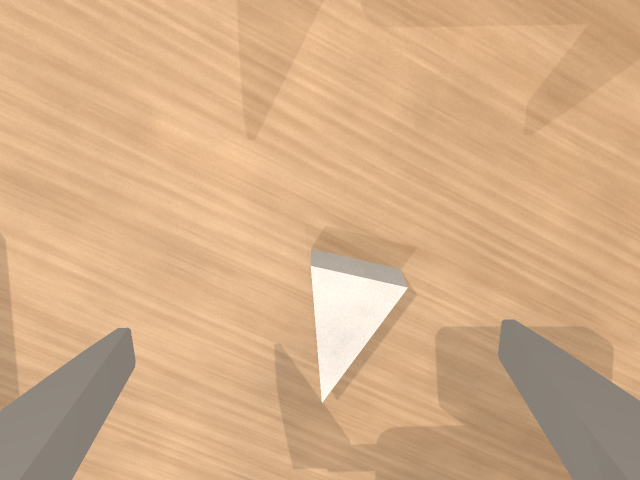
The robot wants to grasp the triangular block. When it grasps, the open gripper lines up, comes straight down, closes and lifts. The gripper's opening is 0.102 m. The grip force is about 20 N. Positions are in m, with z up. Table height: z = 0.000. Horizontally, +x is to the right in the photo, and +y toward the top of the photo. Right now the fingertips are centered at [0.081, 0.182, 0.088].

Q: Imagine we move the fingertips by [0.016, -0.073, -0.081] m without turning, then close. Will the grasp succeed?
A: Yes

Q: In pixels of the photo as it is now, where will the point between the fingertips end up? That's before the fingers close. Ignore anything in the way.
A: [348, 385]
